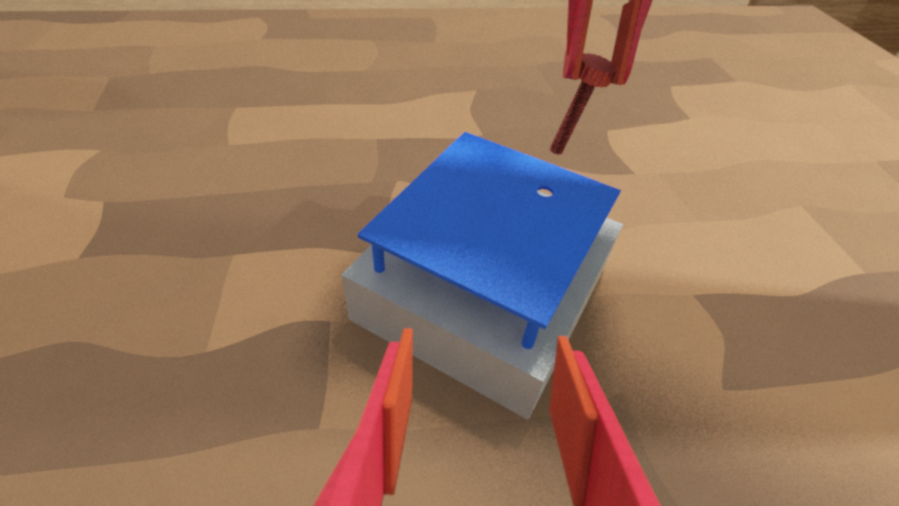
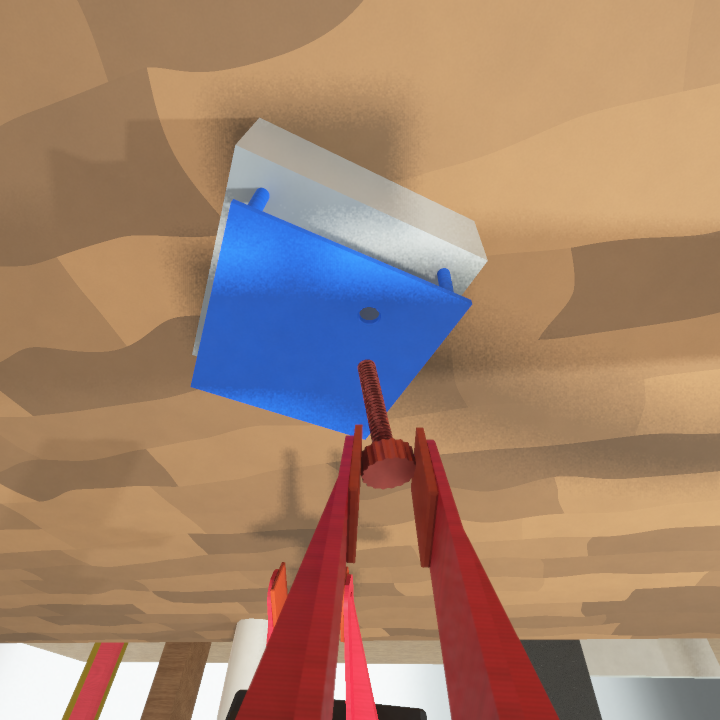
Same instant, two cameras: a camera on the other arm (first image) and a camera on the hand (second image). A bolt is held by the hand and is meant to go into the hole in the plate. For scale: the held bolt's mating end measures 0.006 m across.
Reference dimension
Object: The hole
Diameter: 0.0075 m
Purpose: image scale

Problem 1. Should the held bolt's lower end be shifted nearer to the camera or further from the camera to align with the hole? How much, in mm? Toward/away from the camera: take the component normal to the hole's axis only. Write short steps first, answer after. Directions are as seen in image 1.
Image 1: leading end at (555, 150), hole at (545, 190)
Image 2: leading end at (366, 365), hole at (369, 316)
Let g be the gap along the axis, d the offset away from image 1's camera, and s the offset to the right in image 1
s ≈ 0.2 mm
In image 1 it looks 17.2 mm out along the axis: 0.78 g + 0.62 d = 17.2
In image 2 it looks 15.9 mm out along the axis: 0.61 g - 0.78 d + 0.11 s = 15.9
Solving: g = 23.6 mm, d = -1.9 mm
=> further, 1.9 mm
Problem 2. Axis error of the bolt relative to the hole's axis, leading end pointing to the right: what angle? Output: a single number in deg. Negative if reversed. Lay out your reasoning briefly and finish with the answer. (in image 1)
Leading end at (555, 150)
30 mm back along its center line: (586, 87)
If it were straight, that would be at (572, 85)
The difference has a component of 14.4 px to the right
At about 2.66 px/mm, that's 14.4 / 2.66 = 5.4 mm
Its back end leans asin(5.4 / 30) = 10° that way, so its leading end points to the left
=> -10
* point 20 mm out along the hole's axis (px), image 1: (554, 154)
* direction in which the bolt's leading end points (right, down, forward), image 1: [-0.24, 0.66, 0.72]
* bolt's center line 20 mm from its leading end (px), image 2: (376, 413)
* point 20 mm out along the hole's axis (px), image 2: (367, 353)
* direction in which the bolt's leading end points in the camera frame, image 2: [-0.14, -0.67, 0.73]
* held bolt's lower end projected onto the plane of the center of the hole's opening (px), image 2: (368, 320)
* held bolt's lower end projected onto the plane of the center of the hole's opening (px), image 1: (545, 193)
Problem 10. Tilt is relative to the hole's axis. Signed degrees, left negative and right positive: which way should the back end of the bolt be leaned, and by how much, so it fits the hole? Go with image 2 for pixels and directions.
-11°
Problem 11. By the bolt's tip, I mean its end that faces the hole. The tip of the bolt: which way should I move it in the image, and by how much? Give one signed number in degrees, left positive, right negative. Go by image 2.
-11°
